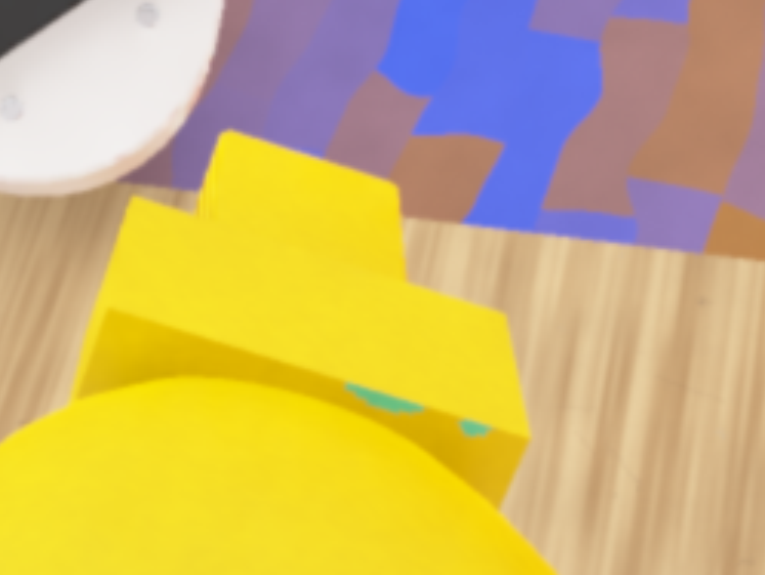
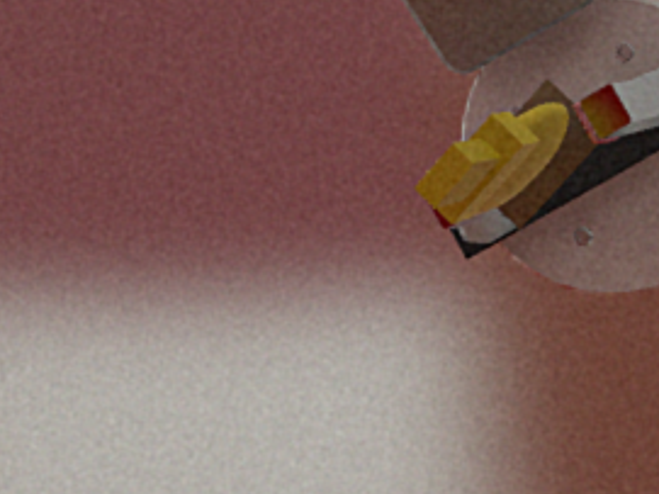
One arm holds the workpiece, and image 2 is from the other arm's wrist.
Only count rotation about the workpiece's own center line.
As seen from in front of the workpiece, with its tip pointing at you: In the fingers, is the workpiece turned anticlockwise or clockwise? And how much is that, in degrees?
17 deg anticlockwise
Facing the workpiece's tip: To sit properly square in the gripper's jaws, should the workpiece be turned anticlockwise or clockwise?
Clockwise
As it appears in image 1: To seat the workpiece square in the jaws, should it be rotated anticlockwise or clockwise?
Anticlockwise
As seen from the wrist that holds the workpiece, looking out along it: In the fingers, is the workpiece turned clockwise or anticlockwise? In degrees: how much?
17 deg clockwise
